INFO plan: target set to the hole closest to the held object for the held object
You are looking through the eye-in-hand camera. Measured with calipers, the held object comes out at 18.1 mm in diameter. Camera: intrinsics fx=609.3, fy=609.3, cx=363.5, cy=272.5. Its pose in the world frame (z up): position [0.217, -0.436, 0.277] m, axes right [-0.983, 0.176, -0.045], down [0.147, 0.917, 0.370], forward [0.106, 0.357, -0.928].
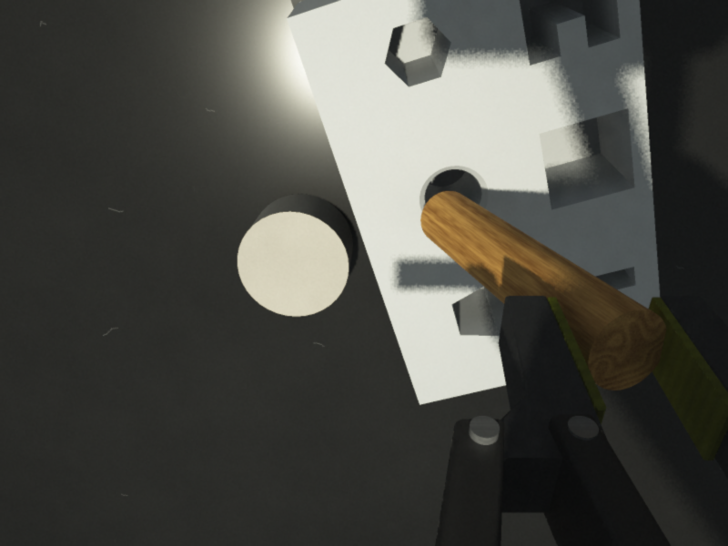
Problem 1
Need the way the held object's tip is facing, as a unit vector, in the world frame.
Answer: [0.31, -0.07, -0.95]

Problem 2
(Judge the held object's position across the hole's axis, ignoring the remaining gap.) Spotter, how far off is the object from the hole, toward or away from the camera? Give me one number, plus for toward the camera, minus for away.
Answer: -2 mm

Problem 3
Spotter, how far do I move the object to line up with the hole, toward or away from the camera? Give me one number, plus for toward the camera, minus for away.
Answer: +2 mm

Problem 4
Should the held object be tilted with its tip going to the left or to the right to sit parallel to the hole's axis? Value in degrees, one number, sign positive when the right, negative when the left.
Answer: 17

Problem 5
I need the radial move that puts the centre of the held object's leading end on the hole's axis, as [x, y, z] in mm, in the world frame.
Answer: [-3.8, -3.0, 0.4]

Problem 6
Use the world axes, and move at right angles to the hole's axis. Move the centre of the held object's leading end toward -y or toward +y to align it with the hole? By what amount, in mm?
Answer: -y, 3 mm

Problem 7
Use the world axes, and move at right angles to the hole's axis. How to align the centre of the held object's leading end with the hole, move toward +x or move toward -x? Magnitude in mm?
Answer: -x, 4 mm

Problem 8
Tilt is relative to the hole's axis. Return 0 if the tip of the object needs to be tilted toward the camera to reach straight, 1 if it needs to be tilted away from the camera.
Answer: 0

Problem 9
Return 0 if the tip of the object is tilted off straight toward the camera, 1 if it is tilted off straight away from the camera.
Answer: 1

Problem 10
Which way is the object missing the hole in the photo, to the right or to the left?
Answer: It's missing it to the left.
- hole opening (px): (453, 198)
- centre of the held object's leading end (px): (446, 217)
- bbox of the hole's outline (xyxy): [425, 171, 482, 224]
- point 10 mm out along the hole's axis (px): (457, 210)
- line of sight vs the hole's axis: 25°
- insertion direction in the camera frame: [0.00, -0.51, 0.86]
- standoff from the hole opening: 7 mm
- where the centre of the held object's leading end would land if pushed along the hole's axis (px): (443, 208)
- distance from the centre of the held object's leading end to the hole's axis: 5 mm
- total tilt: 18°
